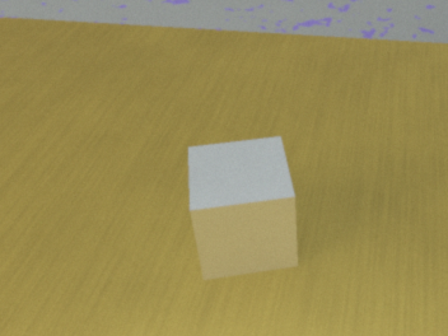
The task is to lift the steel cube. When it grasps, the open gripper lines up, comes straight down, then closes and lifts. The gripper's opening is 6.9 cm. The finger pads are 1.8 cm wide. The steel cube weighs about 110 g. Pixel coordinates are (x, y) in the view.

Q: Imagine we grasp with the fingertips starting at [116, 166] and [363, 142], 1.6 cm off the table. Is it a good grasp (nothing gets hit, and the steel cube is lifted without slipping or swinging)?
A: Yes
